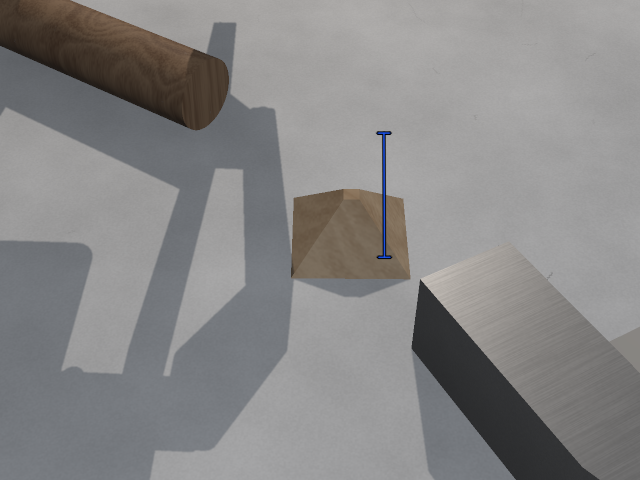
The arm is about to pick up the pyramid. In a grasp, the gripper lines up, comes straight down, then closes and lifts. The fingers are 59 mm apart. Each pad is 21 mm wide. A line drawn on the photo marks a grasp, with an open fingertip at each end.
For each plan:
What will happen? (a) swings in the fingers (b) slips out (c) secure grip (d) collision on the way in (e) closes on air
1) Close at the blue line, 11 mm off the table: b
